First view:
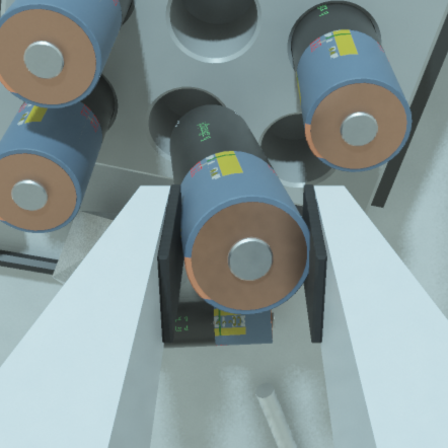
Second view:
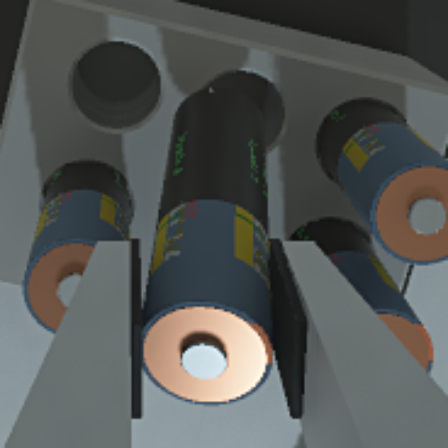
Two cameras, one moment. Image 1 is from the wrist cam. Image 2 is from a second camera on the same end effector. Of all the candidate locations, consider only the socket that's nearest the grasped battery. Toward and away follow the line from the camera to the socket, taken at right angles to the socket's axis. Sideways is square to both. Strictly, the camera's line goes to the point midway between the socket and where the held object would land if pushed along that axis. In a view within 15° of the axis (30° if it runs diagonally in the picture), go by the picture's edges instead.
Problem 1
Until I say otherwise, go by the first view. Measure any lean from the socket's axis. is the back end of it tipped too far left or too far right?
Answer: right

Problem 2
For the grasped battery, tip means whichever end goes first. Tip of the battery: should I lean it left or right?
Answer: Right.

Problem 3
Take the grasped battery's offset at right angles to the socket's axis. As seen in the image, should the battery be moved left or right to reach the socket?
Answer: Left

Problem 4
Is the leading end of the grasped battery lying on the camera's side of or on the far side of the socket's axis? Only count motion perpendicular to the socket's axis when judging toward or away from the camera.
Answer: Camera's side

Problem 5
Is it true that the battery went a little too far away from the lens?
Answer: No

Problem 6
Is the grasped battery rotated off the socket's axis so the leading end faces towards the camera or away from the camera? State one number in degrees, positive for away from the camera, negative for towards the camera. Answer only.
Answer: +15

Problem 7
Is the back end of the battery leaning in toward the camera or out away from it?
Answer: toward
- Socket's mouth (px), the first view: [188, 127]
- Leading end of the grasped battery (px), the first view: [211, 145]
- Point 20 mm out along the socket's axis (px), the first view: [183, 165]
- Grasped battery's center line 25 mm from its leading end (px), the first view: [221, 174]
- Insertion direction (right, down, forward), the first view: [0.00, -0.52, 0.86]
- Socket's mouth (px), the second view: [240, 115]
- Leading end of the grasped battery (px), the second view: [218, 127]
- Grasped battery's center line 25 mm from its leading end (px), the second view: [214, 189]
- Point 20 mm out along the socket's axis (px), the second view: [252, 140]
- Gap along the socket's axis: 9.9 mm
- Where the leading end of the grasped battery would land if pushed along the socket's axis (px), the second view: [214, 115]
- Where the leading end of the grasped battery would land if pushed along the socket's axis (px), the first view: [212, 127]
